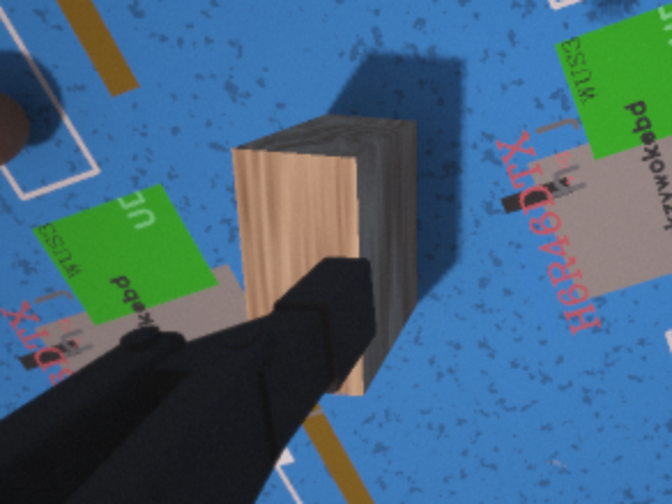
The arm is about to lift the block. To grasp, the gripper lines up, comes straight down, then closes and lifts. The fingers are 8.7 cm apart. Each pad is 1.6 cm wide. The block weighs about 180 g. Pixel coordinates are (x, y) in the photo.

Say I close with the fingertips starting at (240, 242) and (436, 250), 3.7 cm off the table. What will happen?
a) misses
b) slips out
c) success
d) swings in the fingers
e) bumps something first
c
